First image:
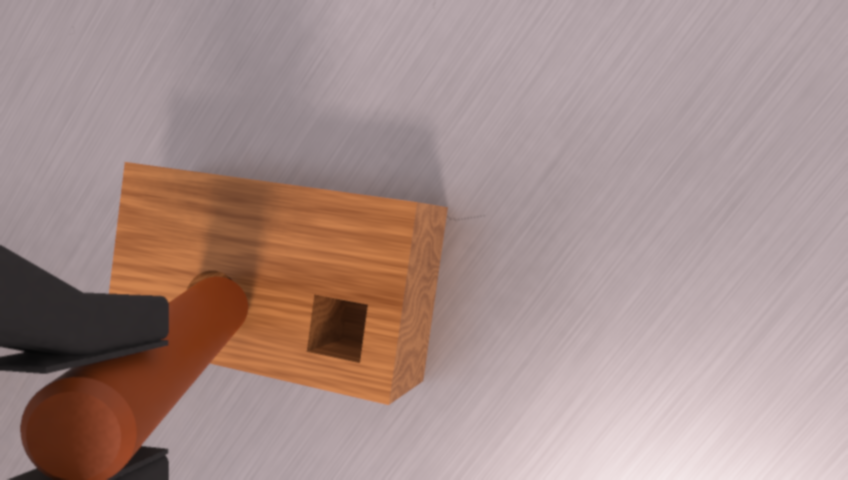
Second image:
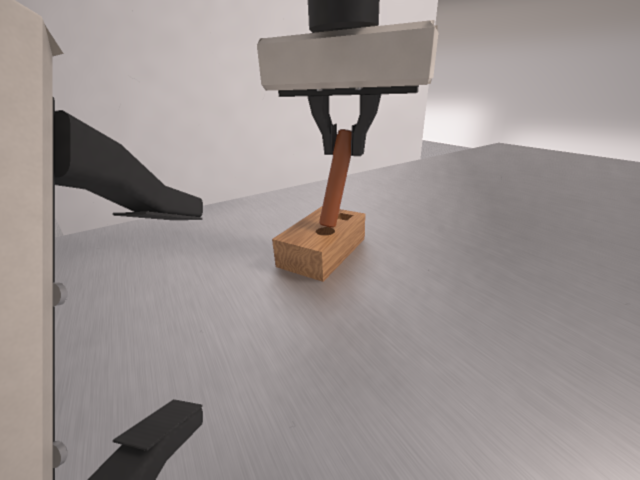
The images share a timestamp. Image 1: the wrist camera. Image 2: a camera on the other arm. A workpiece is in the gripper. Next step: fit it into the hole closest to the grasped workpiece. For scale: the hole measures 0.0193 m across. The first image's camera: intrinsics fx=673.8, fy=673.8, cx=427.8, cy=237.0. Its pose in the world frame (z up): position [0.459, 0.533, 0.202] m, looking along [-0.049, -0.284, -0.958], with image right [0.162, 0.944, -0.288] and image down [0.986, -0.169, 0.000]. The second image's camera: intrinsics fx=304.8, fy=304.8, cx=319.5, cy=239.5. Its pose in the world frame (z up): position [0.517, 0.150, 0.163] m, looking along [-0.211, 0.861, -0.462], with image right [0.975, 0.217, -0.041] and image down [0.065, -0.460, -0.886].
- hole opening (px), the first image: x=212, y=303
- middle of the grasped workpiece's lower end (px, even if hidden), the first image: x=218, y=305
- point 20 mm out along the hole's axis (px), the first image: x=167, y=310
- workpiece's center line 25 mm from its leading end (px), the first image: x=194, y=327
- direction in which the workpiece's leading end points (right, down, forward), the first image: [-0.07, -0.12, 0.99]
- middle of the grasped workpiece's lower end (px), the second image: x=327, y=225
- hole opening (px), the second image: x=325, y=231
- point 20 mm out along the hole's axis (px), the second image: x=324, y=212
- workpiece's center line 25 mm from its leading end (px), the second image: x=332, y=201
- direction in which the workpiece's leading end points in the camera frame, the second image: [-0.20, 0.96, 0.18]
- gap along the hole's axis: 3.8 mm
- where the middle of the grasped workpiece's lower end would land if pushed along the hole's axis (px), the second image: x=327, y=229
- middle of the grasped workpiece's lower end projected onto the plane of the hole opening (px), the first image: x=226, y=304
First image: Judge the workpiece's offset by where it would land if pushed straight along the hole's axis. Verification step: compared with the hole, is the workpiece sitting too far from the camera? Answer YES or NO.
NO
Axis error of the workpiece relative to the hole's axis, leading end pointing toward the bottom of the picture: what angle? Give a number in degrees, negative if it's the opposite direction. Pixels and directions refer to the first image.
-10
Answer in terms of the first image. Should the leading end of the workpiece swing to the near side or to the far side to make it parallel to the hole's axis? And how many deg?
19° to the near side
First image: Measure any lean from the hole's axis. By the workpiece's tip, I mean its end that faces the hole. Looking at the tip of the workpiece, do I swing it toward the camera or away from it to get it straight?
Toward
